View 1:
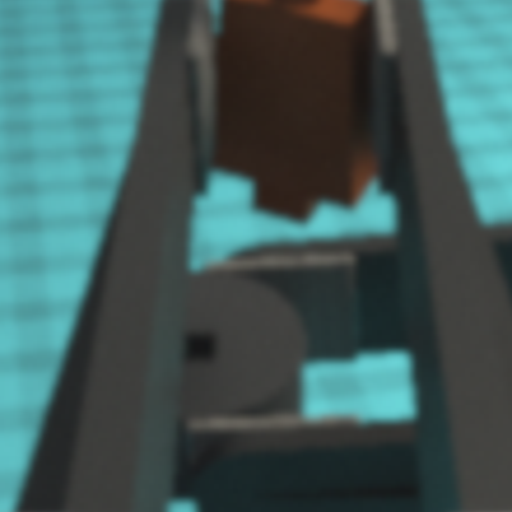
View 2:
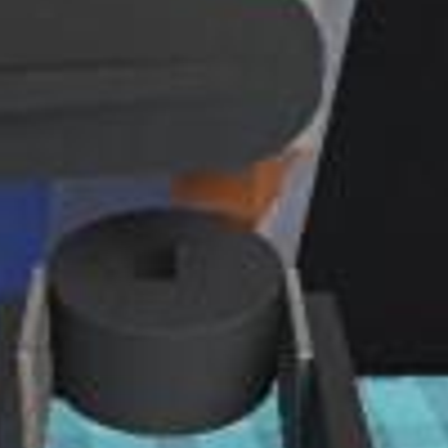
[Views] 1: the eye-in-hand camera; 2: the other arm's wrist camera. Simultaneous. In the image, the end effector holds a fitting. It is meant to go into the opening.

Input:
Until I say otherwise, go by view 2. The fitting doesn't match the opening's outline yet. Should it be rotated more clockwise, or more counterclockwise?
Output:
It should be rotated more counterclockwise.

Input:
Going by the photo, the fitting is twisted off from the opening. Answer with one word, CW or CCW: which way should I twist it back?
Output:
CCW

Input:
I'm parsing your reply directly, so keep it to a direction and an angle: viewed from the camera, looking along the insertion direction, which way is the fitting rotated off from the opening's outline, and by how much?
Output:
clockwise 24°

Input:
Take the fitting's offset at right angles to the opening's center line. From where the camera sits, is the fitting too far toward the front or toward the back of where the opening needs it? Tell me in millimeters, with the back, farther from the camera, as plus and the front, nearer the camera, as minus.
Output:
-13 mm

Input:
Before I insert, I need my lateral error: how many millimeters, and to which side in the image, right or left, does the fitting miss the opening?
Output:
11 mm, right

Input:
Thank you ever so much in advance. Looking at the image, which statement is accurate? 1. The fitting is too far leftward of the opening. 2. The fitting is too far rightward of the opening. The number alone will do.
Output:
2

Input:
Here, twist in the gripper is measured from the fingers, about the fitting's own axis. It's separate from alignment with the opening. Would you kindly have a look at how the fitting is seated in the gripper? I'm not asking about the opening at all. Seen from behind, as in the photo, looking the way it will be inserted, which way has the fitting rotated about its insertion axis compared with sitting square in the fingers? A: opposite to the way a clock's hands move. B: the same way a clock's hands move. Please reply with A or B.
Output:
B
